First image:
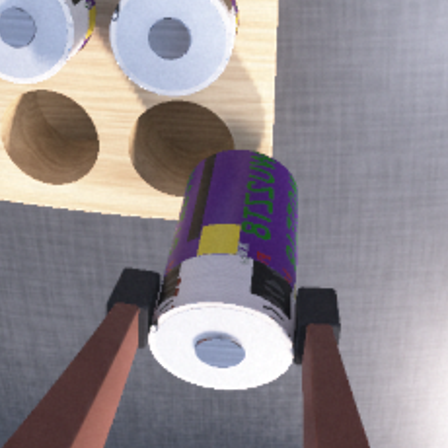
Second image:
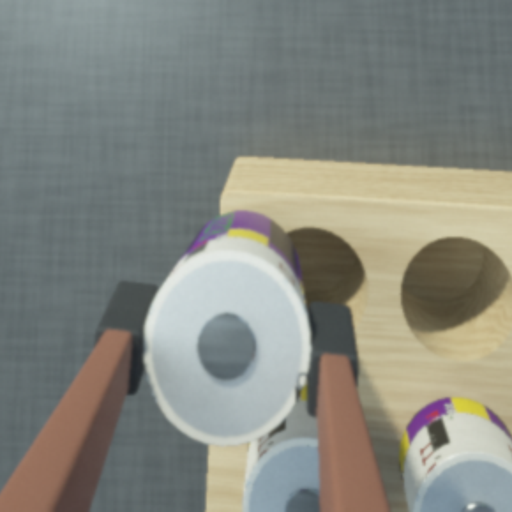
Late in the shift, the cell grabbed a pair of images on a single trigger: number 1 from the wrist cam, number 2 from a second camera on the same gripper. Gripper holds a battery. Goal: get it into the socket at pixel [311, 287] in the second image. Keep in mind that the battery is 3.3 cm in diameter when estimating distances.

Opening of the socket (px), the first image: [181, 150]
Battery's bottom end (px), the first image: [242, 193]
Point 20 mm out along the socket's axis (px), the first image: [172, 178]
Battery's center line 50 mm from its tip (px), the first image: [225, 316]
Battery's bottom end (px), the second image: [241, 274]
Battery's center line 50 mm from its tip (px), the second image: [230, 328]
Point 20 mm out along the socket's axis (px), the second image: [312, 320]
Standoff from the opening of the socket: 13.0 mm
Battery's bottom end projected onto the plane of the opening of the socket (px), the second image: [245, 256]
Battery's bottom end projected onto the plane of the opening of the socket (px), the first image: [244, 174]
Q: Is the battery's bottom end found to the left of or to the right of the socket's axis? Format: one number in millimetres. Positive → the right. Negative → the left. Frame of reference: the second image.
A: -20.2
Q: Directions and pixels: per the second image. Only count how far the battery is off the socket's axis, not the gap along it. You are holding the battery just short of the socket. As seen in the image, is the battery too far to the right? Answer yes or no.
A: No
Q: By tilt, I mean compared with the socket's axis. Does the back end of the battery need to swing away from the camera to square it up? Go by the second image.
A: Yes
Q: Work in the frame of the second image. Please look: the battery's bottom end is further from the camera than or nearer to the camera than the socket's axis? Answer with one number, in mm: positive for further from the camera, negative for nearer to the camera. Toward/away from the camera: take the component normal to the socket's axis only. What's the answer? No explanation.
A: -6.2
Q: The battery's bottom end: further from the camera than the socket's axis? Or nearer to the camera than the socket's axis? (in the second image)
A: Nearer
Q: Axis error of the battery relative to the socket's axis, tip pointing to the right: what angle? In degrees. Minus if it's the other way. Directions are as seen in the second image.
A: -1.2
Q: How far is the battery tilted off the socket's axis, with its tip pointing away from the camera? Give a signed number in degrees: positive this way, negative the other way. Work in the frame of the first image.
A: -10.0
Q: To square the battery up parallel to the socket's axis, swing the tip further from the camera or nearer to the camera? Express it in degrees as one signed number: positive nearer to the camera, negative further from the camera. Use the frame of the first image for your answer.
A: -10.0
